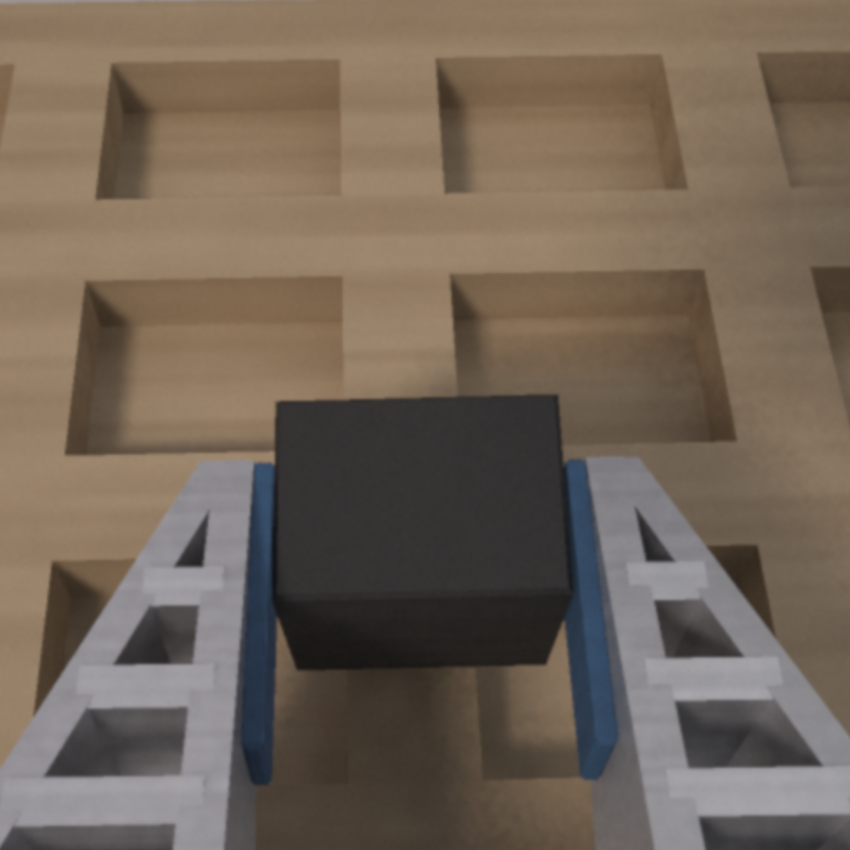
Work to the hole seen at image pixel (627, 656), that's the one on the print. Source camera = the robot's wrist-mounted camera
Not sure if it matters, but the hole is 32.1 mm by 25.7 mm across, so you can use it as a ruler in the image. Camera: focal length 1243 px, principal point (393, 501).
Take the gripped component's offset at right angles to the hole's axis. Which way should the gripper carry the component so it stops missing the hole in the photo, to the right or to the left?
It should carry it to the right.

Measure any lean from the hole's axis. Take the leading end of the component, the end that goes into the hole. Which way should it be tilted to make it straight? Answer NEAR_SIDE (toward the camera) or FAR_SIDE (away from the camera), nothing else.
NEAR_SIDE

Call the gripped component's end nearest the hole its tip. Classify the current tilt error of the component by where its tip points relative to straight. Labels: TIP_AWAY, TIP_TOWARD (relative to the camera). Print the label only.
TIP_AWAY

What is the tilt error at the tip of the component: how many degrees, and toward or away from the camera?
8° away from the camera
